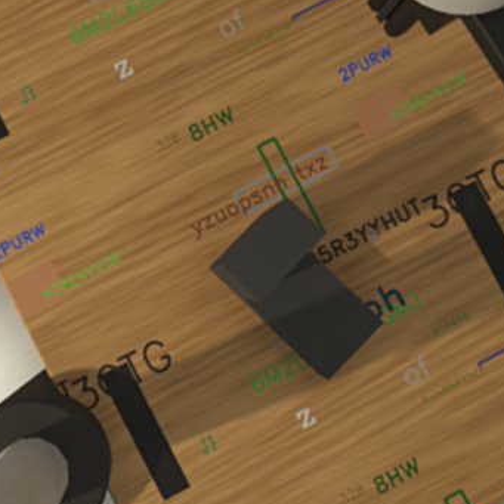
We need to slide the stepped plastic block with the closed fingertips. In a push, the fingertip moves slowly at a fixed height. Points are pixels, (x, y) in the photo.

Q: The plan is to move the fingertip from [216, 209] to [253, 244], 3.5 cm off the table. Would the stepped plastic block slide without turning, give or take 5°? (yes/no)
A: yes
